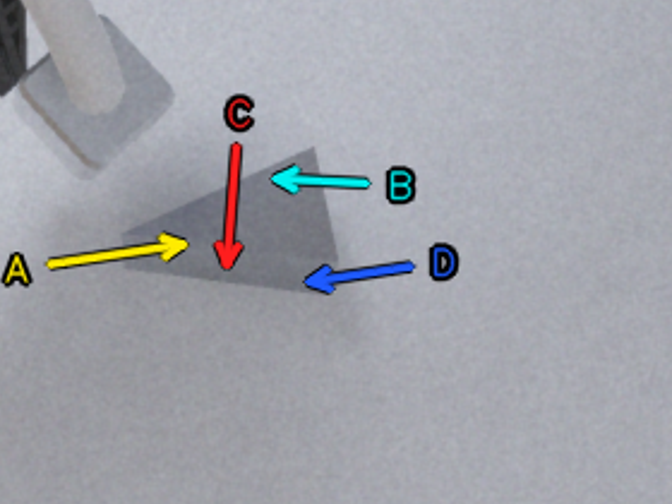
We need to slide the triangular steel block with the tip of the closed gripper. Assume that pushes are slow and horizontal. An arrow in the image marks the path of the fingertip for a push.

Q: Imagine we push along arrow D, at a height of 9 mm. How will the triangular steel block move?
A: It slides, and turns clockwise by about 30° (seen from above).
